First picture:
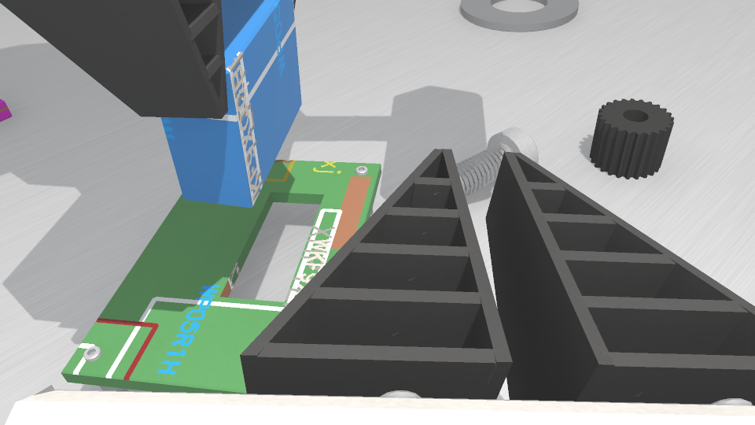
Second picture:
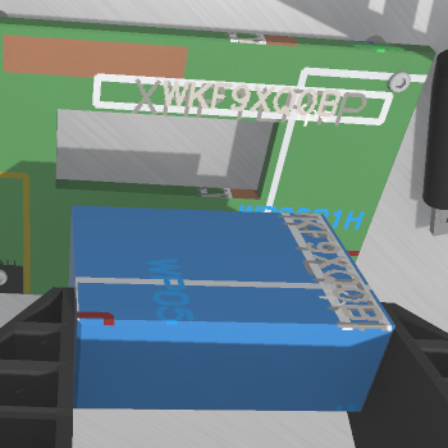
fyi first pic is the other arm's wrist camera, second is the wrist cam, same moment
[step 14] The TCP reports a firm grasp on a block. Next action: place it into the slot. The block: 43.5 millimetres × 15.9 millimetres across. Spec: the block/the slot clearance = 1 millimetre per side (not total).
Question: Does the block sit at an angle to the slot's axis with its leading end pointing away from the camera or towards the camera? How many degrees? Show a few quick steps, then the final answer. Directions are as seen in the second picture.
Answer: If it were straight, the block would be seen about 35° from end-on
It's seen about 31° from end-on
Its tail end leans 35 - 31 = 4° towards the camera, so its leading end points away from the camera
Final answer: Away, 4°
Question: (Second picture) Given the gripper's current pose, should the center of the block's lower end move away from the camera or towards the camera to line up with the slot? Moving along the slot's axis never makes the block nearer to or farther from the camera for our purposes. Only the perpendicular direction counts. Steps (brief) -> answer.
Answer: The second picture: leading end at [192, 249], slot at [163, 156]
The first picture: leading end at [249, 148], slot at [276, 240]
Let g be the gap along the axis, d the offset away from the second picture's camera, and s the offset to the right in the second picture
s ≈ 2.4 mm
In the second picture it looks 16.6 mm out along the axis: 0.47 g + 0.88 d - 0.01 s = 16.6
In the first picture it looks 24.2 mm out along the axis: 0.76 g + 0.1 d - 0.64 s = 24.2
Solving: g = 33.7 mm, d = 0.9 mm
Final answer: Towards
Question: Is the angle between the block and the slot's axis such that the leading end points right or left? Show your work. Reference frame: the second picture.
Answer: Leading end at [192, 249]
30 mm back along its center line: [224, 352]
If it were straight, that would be at [213, 366]
The difference has a component of 12.9 px right
At about 6.93 px/mm, that's 12.9 / 6.93 = 1.9 mm
Its tail end leans asin(1.9 / 30) = 4° that way, so its leading end points left
Final answer: Left
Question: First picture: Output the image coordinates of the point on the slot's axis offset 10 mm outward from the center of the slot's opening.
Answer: [270, 214]
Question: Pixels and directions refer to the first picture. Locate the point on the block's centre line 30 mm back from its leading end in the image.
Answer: [230, 36]
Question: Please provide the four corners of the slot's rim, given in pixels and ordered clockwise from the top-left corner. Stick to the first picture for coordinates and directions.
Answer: [270, 191], [324, 194], [284, 302], [219, 296]
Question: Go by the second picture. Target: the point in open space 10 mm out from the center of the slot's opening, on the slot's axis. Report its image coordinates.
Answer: [167, 180]
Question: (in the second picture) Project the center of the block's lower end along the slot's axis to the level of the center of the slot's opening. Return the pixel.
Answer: [175, 158]
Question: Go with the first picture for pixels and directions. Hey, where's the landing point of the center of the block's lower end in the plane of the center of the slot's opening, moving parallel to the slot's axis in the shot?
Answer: [273, 246]
